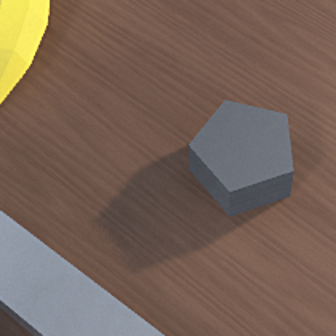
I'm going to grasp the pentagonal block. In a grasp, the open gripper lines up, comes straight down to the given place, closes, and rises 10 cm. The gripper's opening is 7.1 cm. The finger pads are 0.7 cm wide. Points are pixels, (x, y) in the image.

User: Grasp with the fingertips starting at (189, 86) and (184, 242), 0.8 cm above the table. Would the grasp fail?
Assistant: Yes
